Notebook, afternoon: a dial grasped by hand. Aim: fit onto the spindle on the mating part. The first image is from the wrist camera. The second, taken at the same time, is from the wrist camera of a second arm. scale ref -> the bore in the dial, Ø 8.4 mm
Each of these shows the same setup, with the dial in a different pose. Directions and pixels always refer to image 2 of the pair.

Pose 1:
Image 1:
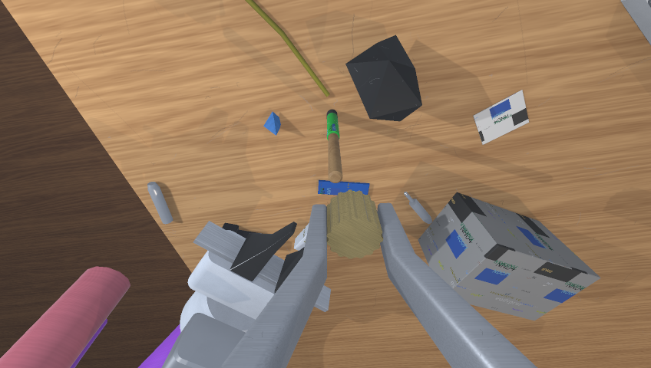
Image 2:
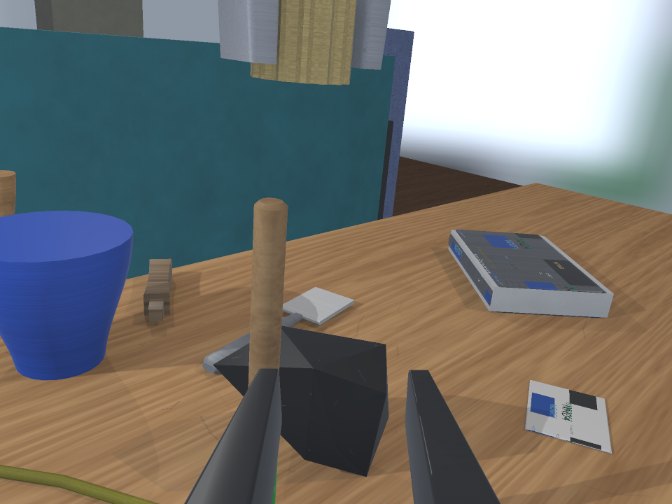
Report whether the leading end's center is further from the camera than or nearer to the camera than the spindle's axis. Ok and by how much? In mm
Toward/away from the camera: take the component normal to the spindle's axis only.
further, 3.2 mm

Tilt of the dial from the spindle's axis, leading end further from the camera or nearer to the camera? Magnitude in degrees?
0 degrees

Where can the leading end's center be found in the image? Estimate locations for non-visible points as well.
[300, 79]

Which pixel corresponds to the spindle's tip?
[271, 201]

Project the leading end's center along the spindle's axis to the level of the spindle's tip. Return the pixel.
[293, 198]

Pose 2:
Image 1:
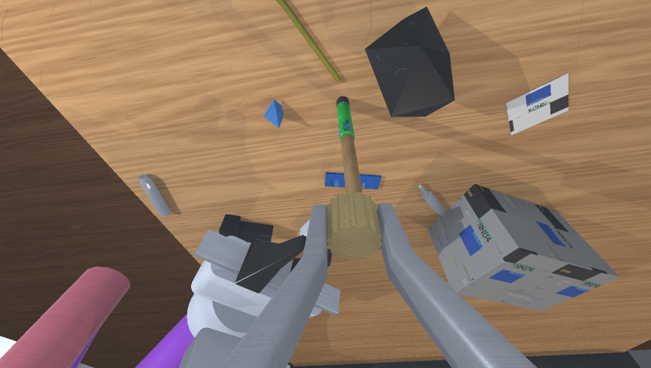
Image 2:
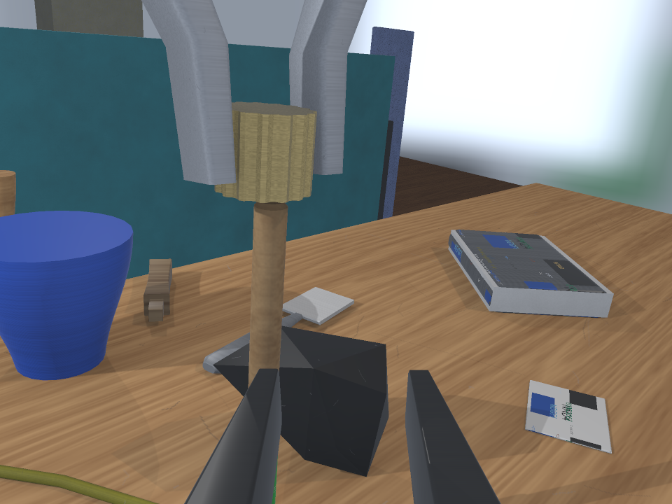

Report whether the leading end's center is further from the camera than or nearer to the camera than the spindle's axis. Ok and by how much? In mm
nearer, 1.3 mm

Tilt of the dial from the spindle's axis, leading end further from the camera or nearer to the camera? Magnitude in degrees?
0 degrees

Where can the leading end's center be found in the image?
[263, 189]

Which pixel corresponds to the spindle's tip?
[271, 201]

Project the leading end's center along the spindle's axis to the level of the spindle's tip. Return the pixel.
[263, 202]

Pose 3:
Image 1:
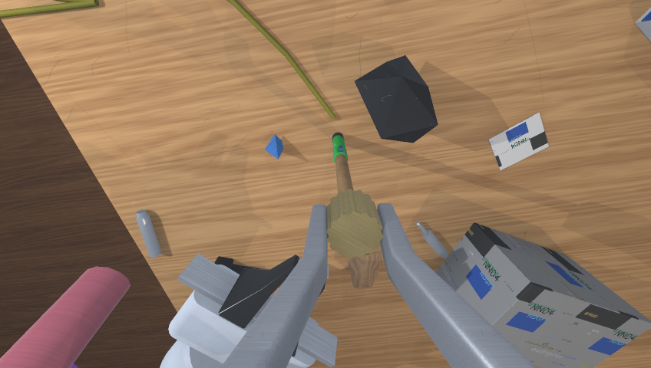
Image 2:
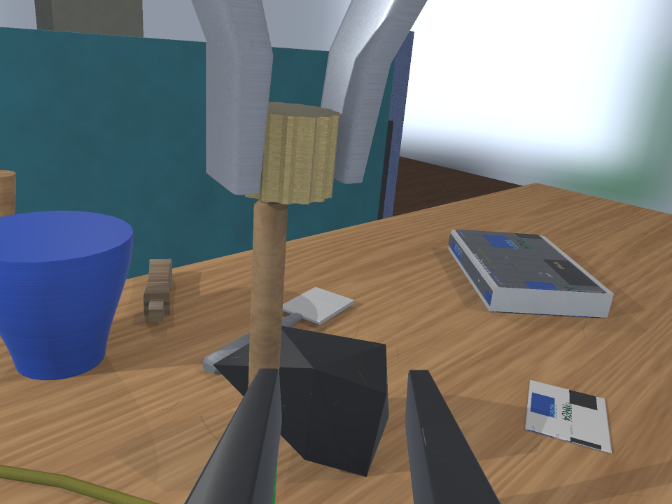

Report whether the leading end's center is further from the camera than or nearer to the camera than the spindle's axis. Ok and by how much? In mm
nearer, 1.7 mm

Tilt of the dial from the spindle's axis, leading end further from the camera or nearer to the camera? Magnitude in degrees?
further, 1 degree

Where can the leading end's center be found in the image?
[284, 190]

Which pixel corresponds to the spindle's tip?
[271, 201]

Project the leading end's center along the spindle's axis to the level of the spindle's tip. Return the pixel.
[283, 203]

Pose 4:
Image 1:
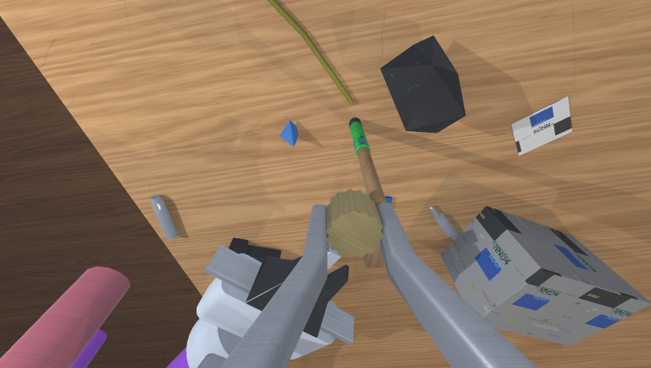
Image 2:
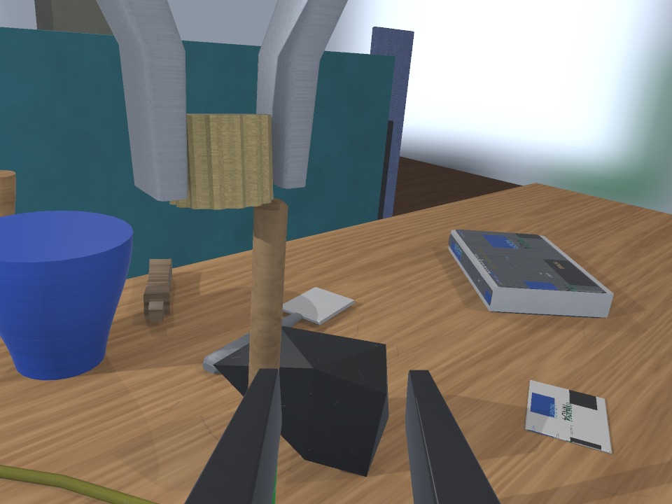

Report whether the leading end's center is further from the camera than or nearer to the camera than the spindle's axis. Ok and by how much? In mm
nearer, 7.1 mm

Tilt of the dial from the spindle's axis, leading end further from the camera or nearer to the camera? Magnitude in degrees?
nearer, 6 degrees

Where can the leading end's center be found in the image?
[222, 200]

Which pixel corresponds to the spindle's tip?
[271, 201]

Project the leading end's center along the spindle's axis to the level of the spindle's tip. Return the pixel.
[222, 207]

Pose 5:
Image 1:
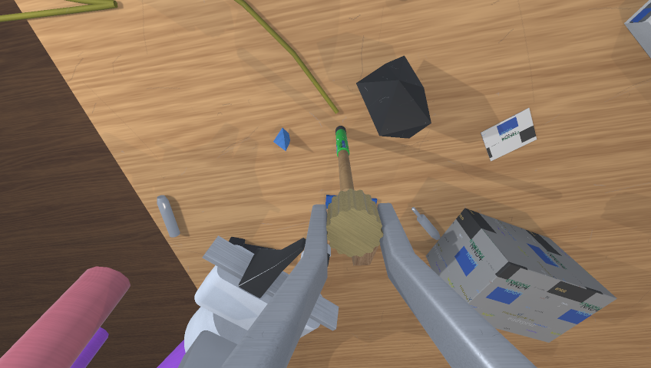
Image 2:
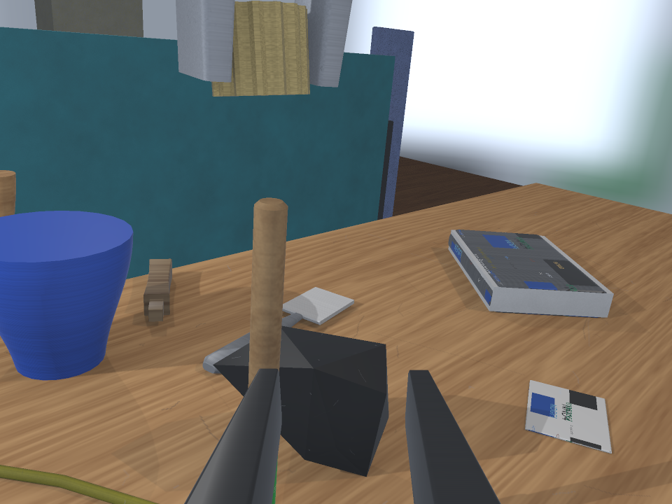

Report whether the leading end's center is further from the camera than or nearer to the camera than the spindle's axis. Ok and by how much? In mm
further, 6.0 mm

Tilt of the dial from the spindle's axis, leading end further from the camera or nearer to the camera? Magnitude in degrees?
nearer, 5 degrees

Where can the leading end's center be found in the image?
[261, 95]

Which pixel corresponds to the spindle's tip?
[271, 201]

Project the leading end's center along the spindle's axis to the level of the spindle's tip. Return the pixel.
[258, 193]
